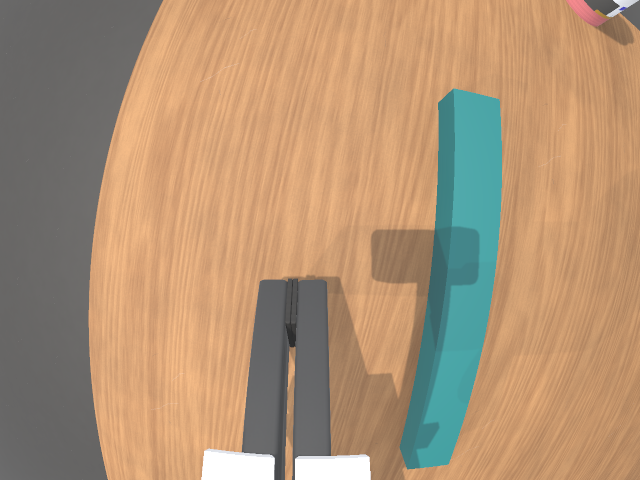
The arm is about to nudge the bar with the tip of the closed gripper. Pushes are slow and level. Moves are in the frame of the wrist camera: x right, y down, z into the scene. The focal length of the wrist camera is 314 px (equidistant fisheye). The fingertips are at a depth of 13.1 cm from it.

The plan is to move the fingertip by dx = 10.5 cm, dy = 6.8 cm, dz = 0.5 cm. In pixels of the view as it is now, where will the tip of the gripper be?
(492, 406)

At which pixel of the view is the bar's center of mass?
(458, 299)

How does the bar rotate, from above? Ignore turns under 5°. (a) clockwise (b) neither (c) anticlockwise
c
